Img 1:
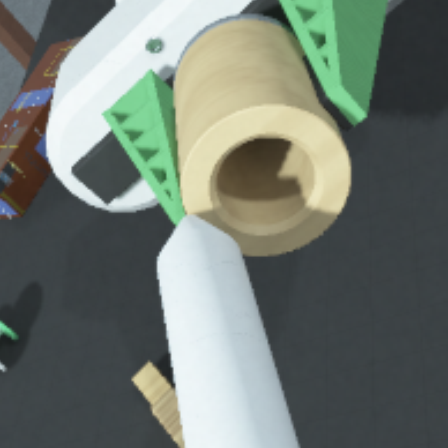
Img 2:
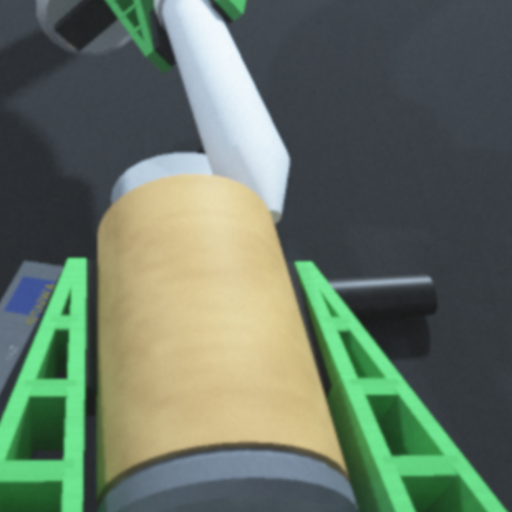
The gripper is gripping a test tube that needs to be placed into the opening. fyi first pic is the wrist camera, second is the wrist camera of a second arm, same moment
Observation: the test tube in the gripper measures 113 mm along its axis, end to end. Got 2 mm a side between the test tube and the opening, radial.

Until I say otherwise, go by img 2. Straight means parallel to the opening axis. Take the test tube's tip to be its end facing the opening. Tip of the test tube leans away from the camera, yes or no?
No
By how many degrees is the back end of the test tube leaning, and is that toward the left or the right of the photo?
3.8°, toward the left.
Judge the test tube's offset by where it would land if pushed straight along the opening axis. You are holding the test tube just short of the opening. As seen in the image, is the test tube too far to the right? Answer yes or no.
Yes
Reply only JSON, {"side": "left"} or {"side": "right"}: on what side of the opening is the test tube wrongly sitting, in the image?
{"side": "right"}
